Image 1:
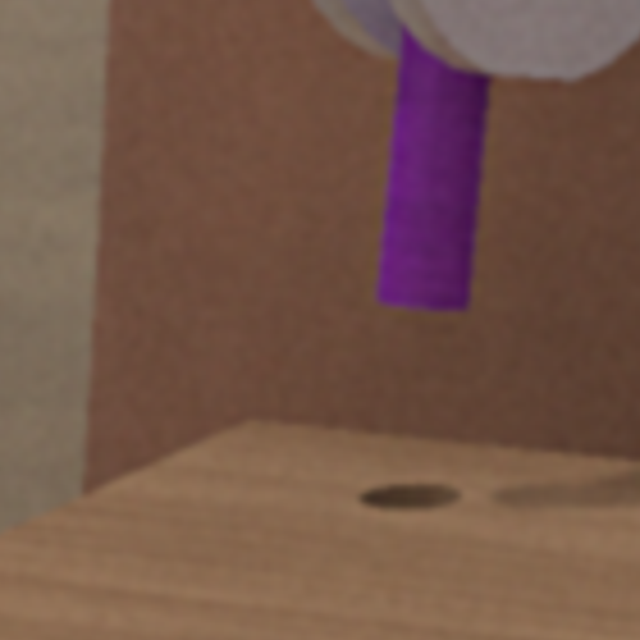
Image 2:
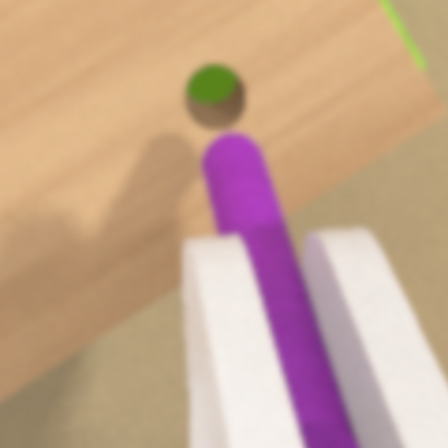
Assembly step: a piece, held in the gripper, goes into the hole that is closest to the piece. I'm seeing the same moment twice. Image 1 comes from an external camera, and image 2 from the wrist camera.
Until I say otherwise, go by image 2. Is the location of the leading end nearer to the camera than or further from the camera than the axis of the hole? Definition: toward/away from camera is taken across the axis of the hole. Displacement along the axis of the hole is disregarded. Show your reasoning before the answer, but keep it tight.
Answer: Image 2: leading end at (232, 164), hole at (215, 97)
Image 1: leading end at (422, 305), hole at (410, 496)
Let g be the gap along the axis, d the offset away from image 2's camera, and s the offset to the right in image 2
s ≈ -0.3 mm
In image 2 it looks 5.4 mm out along the axis: 0.34 g + 0.94 d = 5.4
In image 1 it looks 11.7 mm out along the axis: 0.97 g + 0.19 d + 0.18 s = 11.7
Solving: g = 11.8 mm, d = 1.5 mm
Final answer: further

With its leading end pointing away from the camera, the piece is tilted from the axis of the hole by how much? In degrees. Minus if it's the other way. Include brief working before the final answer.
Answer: If it were straight, the piece would be seen about 22° from end-on
It's seen about 33° from end-on
Its rear end leans 33 - 22 = 11° further from the camera, so its leading end points nearer to the camera
Final answer: -11

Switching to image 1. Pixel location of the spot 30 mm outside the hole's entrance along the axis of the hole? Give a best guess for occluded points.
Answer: (391, 17)

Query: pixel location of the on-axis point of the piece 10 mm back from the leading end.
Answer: (438, 143)

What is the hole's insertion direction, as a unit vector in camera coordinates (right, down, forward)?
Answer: [0.04, 0.99, 0.10]

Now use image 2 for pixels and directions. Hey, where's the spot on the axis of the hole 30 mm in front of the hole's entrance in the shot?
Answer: (260, 245)

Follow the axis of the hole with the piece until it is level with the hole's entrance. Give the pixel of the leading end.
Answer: (217, 113)

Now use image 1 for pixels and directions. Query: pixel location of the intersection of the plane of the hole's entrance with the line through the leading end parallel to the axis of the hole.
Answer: (429, 492)
